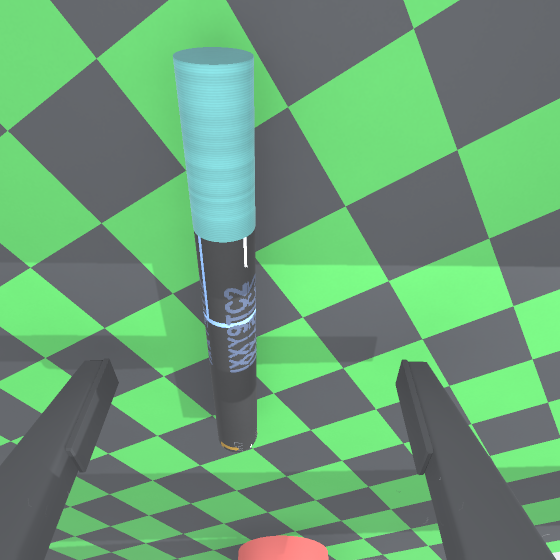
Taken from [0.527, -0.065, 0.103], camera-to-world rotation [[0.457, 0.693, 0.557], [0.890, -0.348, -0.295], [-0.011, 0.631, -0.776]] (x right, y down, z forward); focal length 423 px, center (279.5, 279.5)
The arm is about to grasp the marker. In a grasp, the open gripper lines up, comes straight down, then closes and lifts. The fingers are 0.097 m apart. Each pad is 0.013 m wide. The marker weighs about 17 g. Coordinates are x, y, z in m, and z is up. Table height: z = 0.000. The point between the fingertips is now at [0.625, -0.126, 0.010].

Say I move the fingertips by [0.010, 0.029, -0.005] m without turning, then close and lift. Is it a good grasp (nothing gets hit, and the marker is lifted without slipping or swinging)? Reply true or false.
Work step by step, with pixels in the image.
Open fingertips: [204, 350] and [486, 351]
Their height above the table: 0.005 m
Way in: clear.
The fingers overlap it by 0.011 m from their tips.
Width at the pads: 0.021 m
Once gripped, the pads press on it head-on.
Weight: about 17 g
Center of mass: [229, 308], 0.023 m horizontally from the middle of where it's gripped
The pads can hold that.
Answer: true
